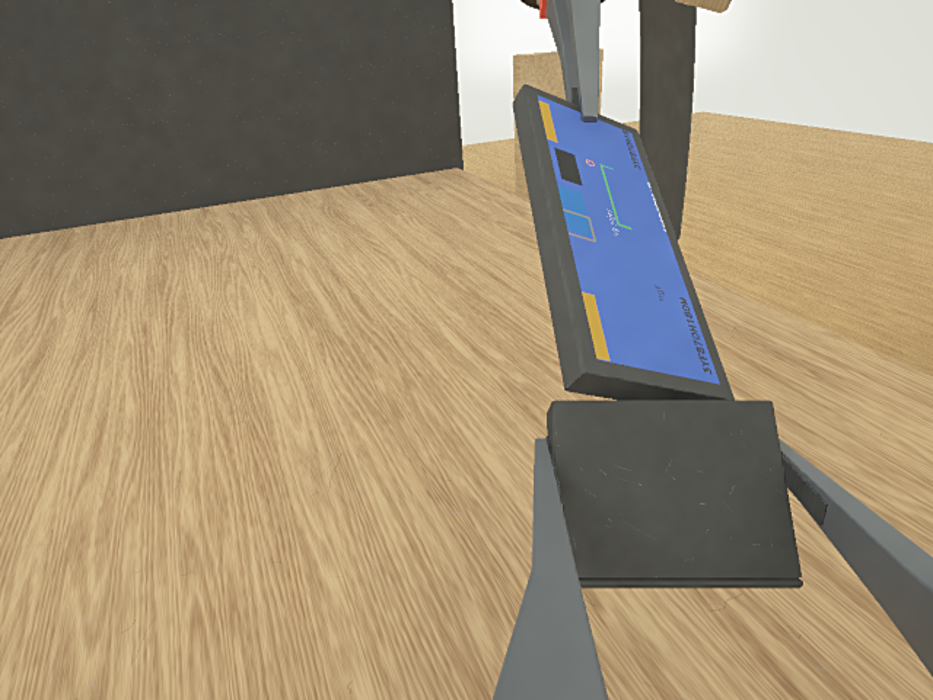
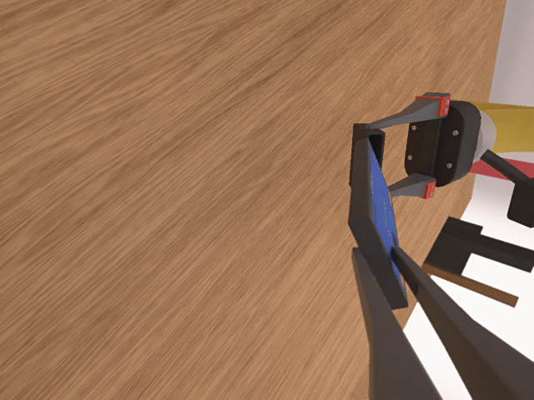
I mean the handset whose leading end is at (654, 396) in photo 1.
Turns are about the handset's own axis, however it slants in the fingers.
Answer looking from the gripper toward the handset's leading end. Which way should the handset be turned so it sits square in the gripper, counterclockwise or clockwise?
Clockwise
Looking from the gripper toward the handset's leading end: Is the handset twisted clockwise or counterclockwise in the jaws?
Counterclockwise
